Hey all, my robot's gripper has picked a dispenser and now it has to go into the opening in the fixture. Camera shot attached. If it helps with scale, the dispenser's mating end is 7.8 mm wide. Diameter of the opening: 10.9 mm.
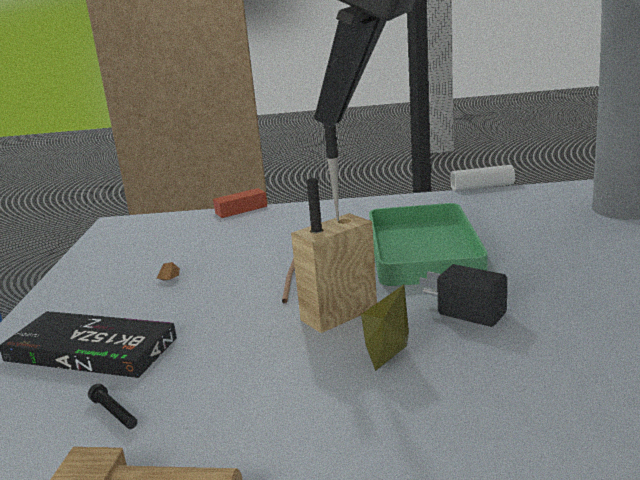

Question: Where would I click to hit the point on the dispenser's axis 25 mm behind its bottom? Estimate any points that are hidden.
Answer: [335, 189]
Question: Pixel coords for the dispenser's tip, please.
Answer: [337, 220]
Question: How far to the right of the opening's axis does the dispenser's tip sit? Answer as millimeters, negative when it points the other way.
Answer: -4.9
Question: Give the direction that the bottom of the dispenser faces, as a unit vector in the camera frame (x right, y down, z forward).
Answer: [0.09, 0.92, 0.37]
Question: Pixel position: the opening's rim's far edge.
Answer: [344, 218]
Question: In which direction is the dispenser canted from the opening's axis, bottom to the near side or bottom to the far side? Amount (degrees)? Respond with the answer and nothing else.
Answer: 0.7° to the far side
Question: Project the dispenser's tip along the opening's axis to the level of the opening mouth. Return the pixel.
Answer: [338, 228]
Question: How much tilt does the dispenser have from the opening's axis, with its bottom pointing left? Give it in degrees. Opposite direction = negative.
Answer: -0.3
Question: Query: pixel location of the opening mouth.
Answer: [344, 221]
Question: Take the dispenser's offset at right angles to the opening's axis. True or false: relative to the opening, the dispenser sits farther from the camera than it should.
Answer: False
